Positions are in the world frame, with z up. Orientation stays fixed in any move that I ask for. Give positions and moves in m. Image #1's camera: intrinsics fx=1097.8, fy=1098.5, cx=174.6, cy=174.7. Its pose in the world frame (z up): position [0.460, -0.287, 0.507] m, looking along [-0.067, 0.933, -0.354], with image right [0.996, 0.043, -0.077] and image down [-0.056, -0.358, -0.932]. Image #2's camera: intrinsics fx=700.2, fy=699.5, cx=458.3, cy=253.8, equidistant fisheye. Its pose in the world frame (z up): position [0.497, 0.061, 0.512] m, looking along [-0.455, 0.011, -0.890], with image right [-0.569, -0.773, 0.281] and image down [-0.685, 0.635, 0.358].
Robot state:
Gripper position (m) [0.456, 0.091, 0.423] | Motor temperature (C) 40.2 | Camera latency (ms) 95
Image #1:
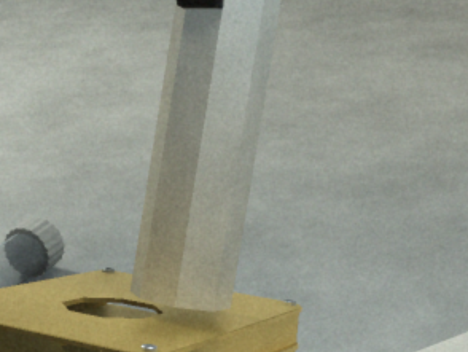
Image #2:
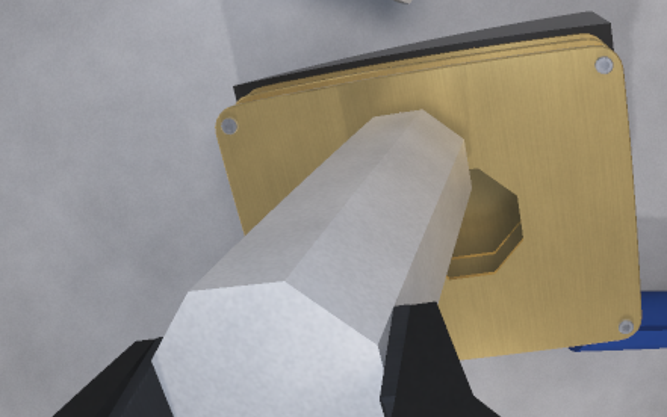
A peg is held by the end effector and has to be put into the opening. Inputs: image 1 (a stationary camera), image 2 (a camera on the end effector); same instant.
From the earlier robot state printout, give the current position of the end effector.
[0.456, 0.091, 0.423]
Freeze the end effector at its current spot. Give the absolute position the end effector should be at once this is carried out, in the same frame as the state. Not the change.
[0.456, 0.091, 0.423]
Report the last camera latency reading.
95 ms
